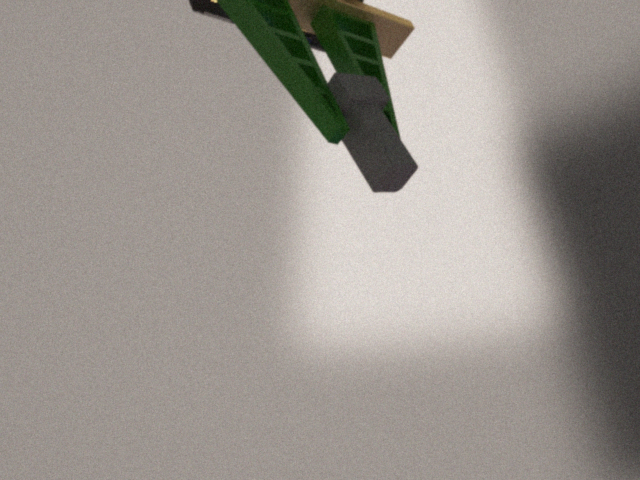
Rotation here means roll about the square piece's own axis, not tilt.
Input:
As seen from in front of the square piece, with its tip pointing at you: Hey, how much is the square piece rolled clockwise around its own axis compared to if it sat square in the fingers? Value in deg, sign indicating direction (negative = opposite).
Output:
-5
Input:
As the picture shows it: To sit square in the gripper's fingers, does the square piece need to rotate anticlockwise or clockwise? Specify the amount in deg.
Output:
5 degrees clockwise
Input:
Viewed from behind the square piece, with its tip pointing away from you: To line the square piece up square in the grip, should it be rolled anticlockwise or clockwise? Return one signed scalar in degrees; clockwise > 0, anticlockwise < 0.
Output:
-5
